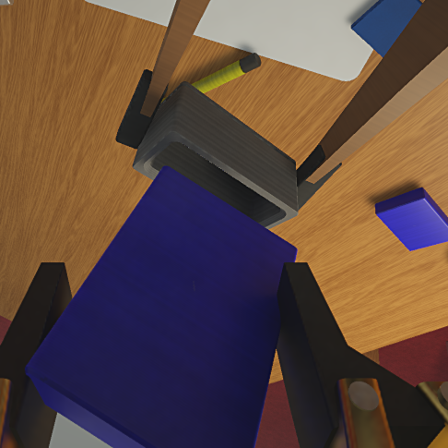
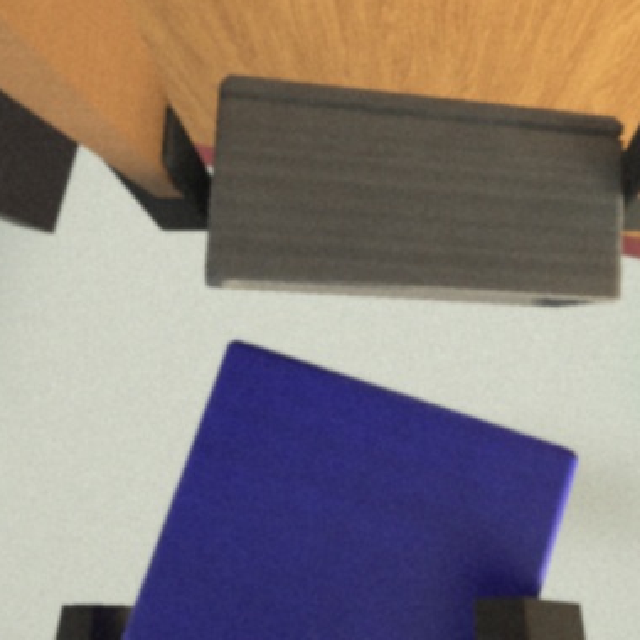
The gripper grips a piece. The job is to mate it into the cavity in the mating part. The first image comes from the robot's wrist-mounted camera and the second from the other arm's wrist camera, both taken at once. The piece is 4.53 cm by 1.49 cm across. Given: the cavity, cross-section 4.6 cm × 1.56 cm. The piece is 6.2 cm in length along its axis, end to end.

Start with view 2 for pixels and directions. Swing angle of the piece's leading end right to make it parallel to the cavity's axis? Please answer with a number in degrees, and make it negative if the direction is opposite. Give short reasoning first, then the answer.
Leading end at (404, 393)
30 mm back along its center line: (328, 628)
If it were straight, that would be at (392, 637)
The difference has a component of 64.2 px left
At about 8.05 px/mm, that's 64.2 / 8.05 = 8.0 mm
Its tail end leans asin(8.0 / 30) = 15° that way, so its leading end points right
So: -15

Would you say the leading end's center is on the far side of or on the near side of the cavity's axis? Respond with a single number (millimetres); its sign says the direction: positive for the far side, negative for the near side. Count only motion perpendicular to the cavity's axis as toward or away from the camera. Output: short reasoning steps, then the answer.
View 2: leading end at (404, 393), cavity at (406, 294)
View 1: leading end at (220, 218), cavity at (216, 191)
Let g be the gap along the axis, d the offset away from view 2's camera, and s the offset to the right in view 2
s ≈ 0.3 mm
In view 2 it looks 12.8 mm out along the axis: 1.0 g + 0.06 d = 12.8
In view 1 it looks 7.7 mm out along the axis: 0.78 g + 0.57 d + 0.26 s = 7.7
Solving: g = 13.1 mm, d = -4.5 mm
So: -4.5

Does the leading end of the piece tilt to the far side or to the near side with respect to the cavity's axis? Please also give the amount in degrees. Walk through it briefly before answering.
If it were straight, the piece would be seen about 93° from end-on
It's seen about 91° from end-on
Its tail end leans 93 - 91 = 2° to the near side, so its leading end points to the far side
So: Far side, 2°

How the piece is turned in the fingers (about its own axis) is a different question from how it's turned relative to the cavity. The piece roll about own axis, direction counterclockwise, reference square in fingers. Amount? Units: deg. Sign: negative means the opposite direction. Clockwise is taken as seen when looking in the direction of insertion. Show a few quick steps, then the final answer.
Across its leading end, its midline runs from (245, 341) to (567, 447)
Square in the fingers, that would run from (271, 349) to (563, 447)
So it's rolled about 24° clockwise
So: -24

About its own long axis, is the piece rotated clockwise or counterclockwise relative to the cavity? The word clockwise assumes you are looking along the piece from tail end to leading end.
Counterclockwise

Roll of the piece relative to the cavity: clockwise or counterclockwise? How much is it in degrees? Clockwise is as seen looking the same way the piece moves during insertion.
Counterclockwise, 15°

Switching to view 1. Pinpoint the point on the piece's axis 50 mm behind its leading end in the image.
(148, 383)

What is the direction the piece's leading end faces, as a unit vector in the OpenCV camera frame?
[0.38, -0.59, 0.71]

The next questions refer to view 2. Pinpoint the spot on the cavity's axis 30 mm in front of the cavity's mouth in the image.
(395, 521)

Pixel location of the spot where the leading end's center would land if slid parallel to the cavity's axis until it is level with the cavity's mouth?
(408, 292)

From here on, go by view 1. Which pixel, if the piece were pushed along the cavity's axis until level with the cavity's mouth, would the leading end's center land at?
(224, 184)

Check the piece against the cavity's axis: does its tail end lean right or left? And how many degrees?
Left, 13°

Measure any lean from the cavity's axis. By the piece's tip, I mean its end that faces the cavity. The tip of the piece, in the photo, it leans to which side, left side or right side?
right
